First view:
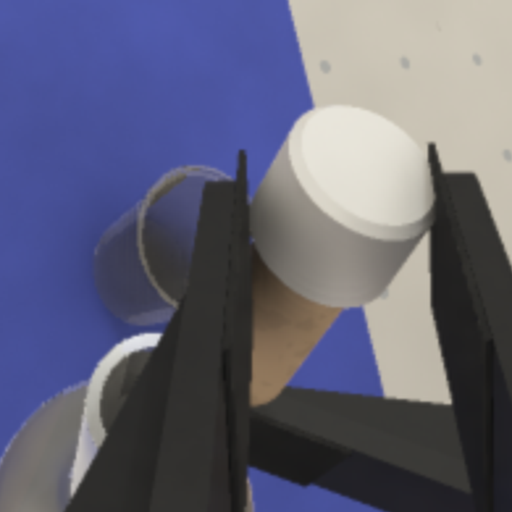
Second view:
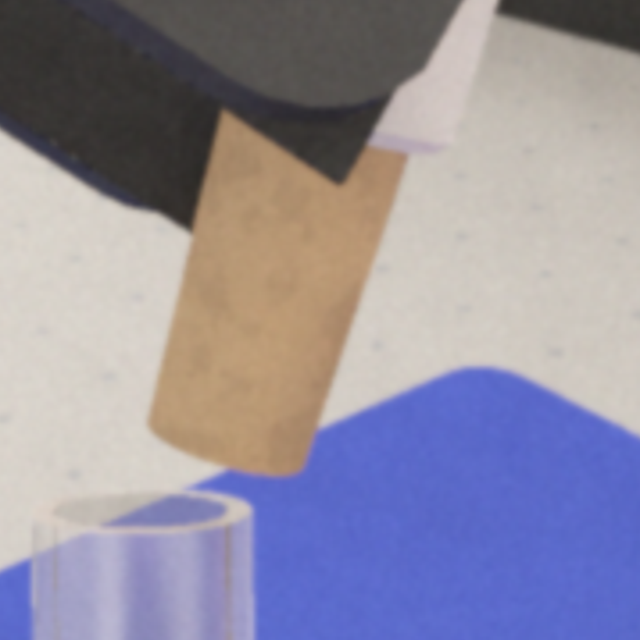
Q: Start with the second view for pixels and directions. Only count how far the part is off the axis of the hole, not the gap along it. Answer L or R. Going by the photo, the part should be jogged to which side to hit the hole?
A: L
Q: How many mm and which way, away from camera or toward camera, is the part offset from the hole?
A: 8.2 mm toward the camera.
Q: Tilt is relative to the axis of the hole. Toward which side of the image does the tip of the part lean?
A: Left
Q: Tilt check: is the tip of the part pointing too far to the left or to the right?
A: left
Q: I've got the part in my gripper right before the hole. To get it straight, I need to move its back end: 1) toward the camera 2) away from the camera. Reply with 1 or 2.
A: 2
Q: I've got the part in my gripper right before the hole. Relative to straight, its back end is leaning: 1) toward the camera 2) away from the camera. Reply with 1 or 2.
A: 1
